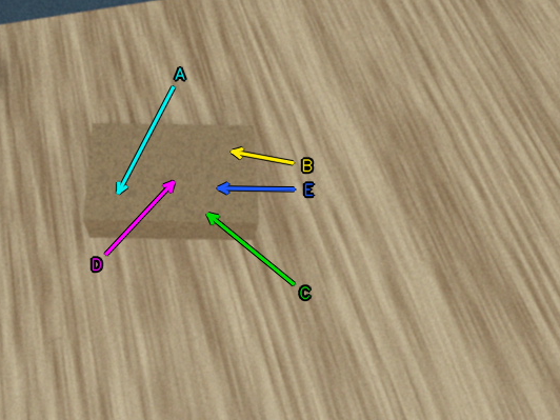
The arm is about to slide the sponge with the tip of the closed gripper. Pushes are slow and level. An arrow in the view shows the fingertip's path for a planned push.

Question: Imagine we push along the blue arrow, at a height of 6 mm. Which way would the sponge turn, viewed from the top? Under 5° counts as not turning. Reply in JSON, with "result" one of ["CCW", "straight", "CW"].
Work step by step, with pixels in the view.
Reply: The push goes from [293, 189] to [219, 188].
In the view, it goes mostly left.
The center of mass is at [172, 181]. Projected to the push's height, it's at [172, 187].
The push's line passes through the center of mass.
Pushing left, through the center of mass, slides it with almost no turn.
Answer: {"result": "straight"}
